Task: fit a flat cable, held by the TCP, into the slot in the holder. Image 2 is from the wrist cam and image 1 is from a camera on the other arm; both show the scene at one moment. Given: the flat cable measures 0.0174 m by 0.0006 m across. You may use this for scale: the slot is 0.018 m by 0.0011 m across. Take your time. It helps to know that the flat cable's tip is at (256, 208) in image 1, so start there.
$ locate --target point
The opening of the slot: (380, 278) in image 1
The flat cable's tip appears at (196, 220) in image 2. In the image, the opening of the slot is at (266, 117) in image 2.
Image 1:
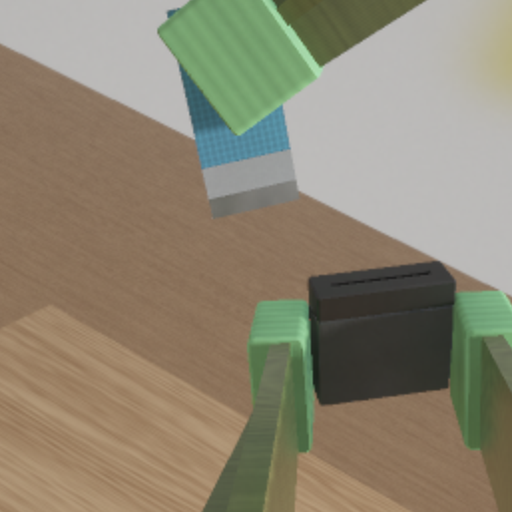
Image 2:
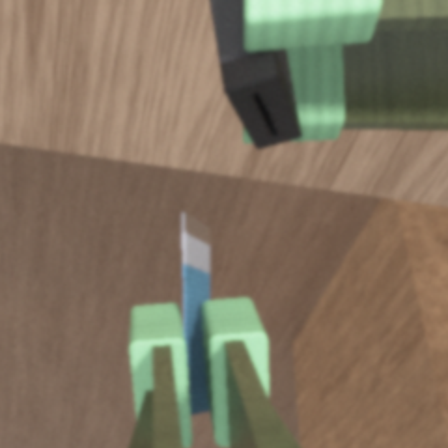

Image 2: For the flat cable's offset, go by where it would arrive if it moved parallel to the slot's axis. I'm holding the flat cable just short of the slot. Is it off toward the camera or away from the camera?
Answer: It's off away from the camera.
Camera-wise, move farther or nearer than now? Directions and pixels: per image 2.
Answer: Nearer
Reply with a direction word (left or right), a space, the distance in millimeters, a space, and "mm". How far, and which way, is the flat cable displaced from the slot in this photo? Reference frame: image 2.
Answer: left 15 mm
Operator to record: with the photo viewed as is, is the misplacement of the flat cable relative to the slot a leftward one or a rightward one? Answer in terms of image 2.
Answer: Leftward
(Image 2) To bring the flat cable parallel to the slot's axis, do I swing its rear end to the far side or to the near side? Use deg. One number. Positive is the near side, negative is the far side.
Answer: 8.0
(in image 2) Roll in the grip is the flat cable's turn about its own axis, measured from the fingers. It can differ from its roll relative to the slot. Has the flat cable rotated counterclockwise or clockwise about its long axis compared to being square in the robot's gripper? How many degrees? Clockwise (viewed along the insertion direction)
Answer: 18.8° counterclockwise
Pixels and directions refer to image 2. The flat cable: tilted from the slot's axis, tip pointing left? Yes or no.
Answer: No
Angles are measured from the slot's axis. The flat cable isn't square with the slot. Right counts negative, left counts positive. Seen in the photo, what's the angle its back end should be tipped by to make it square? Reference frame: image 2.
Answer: -7.5°
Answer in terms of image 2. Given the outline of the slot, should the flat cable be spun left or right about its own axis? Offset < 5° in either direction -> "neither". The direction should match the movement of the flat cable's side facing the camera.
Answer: neither
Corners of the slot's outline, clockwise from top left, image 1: (331, 282), (428, 270), (430, 273), (333, 285)
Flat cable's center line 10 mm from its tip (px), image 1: (246, 158)
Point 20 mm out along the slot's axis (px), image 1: (382, 173)
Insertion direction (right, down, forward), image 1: [0.07, 0.88, 0.48]
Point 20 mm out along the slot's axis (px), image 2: (285, 226)
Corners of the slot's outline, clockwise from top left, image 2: (251, 95), (258, 93), (279, 136), (272, 138)
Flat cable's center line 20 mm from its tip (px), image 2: (197, 318)
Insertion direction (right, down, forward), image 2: [-0.08, -0.96, 0.25]
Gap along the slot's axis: 8 mm
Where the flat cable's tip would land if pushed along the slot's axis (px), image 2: (191, 182)
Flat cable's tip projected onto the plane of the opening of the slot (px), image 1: (258, 246)
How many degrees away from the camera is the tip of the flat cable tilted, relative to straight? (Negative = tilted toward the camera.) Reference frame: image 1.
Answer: -7.4°
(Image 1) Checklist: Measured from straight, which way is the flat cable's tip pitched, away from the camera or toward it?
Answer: The tip is pitched 7.4° toward the camera.
